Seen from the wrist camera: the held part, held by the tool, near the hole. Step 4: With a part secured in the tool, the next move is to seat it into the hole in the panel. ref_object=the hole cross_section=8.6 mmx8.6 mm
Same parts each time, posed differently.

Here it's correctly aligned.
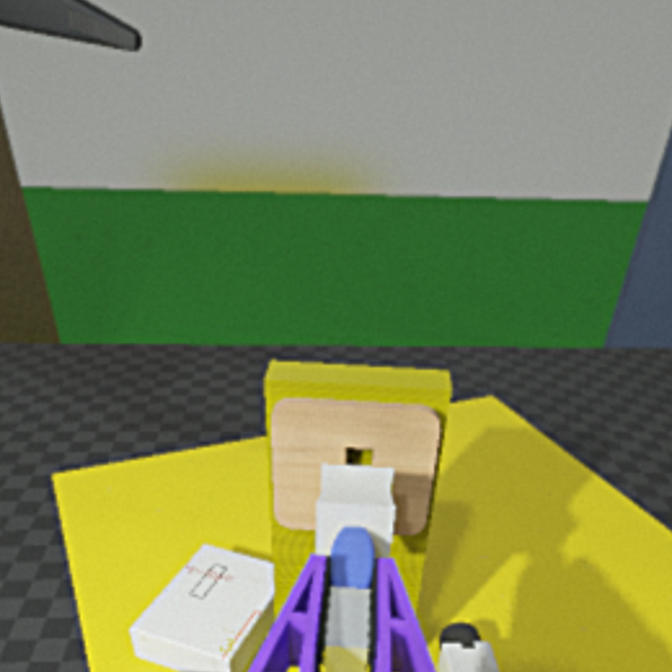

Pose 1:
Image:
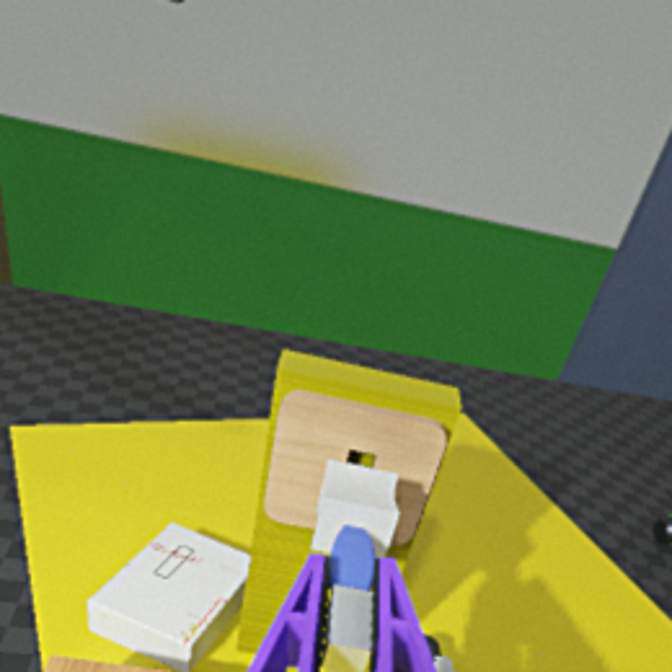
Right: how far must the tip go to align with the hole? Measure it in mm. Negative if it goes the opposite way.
0.4

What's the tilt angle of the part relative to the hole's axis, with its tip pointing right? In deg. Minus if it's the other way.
0

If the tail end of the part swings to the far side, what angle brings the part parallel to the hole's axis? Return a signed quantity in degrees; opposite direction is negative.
0

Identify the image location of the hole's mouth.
(359, 463)

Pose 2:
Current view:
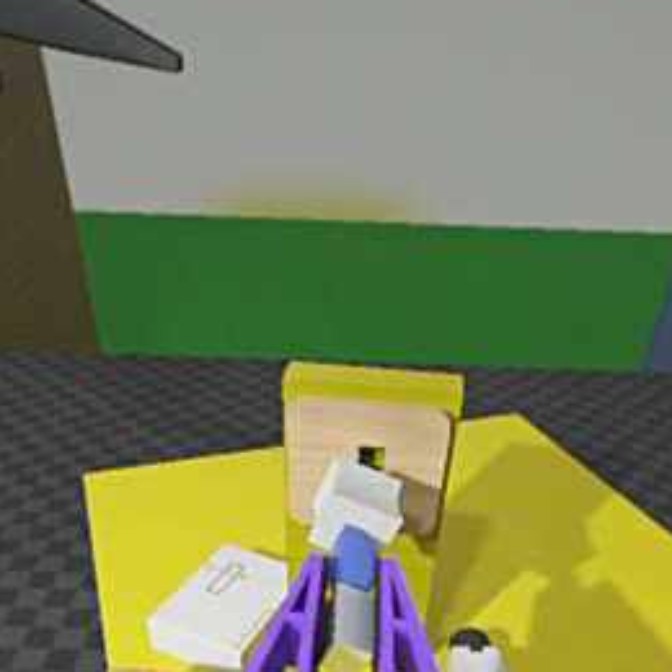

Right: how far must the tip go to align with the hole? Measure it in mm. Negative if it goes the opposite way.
3.1

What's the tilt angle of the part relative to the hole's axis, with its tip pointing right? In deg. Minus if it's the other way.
-3

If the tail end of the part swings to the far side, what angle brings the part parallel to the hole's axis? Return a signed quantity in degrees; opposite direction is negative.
-2

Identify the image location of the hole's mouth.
(370, 458)

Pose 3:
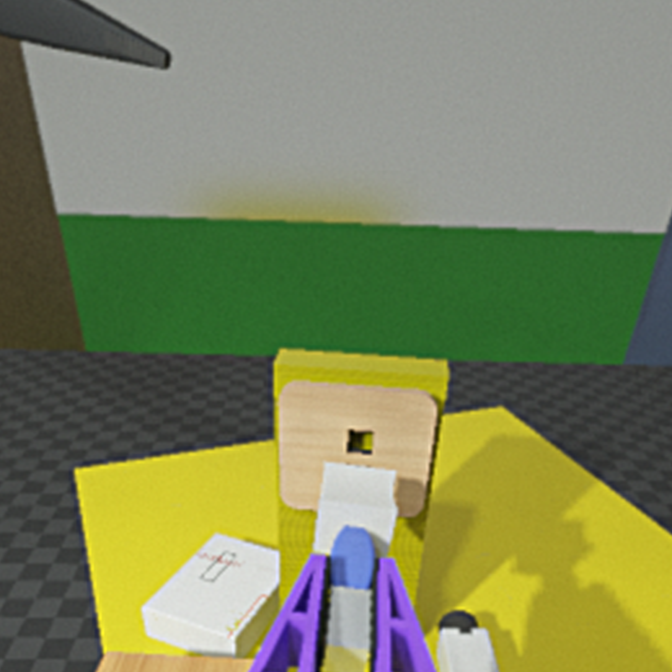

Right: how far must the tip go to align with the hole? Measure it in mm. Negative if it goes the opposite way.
-0.7

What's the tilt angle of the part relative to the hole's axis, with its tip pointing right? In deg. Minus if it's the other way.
-2

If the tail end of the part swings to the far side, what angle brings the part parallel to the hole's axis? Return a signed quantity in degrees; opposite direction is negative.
-2

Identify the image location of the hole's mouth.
(360, 442)

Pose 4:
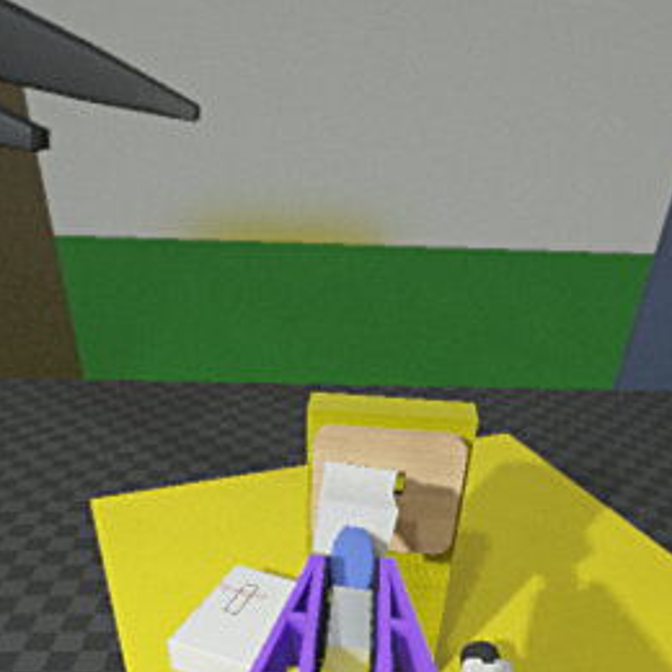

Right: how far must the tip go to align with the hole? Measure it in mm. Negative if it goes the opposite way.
10.8

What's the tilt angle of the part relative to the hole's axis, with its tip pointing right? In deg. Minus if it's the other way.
-1

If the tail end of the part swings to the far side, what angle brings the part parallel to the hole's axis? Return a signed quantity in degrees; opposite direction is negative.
-3

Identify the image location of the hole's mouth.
(391, 482)

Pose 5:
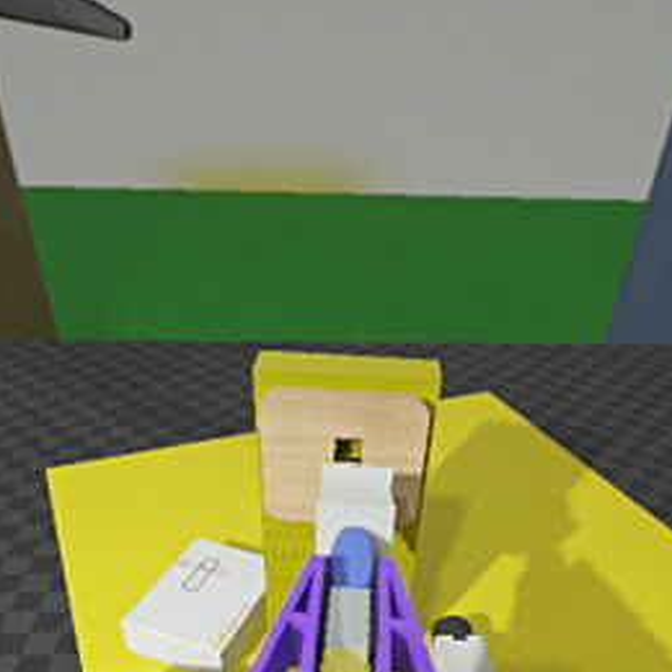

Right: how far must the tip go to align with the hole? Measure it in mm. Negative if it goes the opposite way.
-3.5

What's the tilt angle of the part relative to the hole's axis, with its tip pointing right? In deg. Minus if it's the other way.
0

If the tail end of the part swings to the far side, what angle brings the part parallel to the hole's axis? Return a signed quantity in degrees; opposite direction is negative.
0

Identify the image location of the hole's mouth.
(348, 450)

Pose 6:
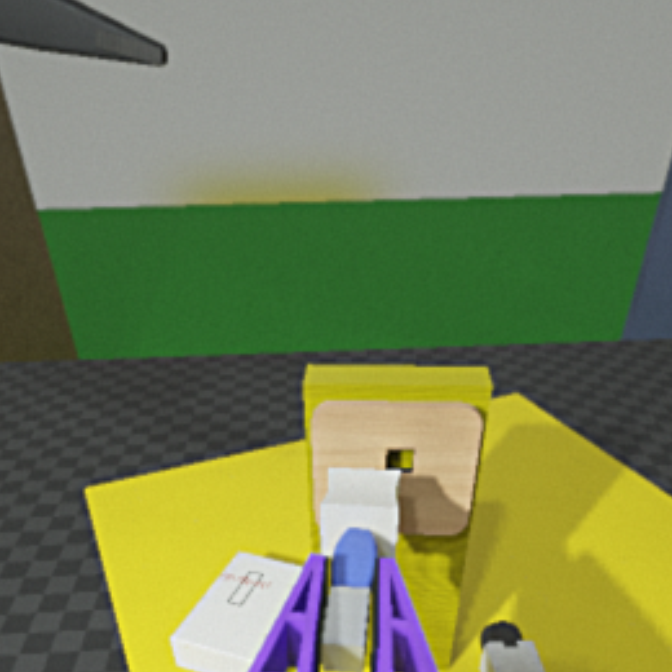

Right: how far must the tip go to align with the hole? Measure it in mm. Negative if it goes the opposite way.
10.2

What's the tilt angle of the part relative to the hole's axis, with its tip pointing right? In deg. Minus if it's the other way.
2

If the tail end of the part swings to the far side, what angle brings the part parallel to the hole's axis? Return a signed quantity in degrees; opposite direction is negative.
1

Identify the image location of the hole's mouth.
(399, 460)

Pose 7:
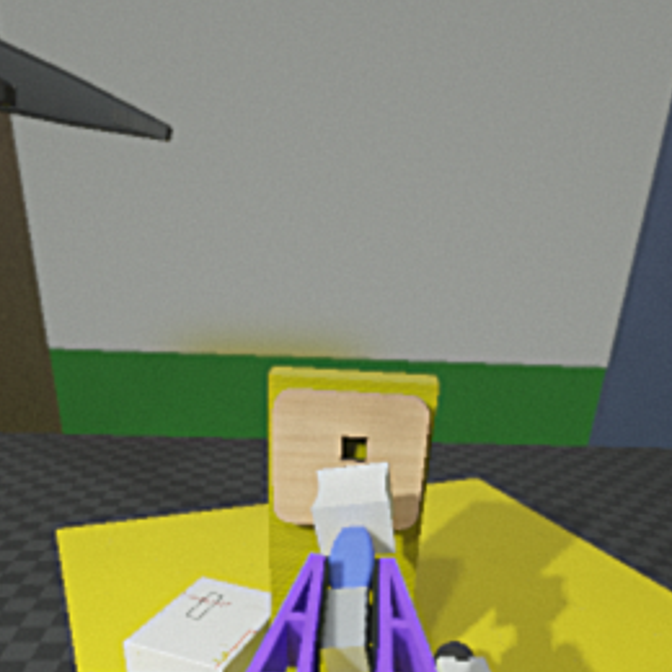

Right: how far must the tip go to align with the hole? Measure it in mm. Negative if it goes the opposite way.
-1.9

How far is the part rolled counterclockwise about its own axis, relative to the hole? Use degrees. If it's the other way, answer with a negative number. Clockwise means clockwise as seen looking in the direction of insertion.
11

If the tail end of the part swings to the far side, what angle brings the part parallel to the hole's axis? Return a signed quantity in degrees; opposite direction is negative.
-12

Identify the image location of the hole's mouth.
(353, 449)
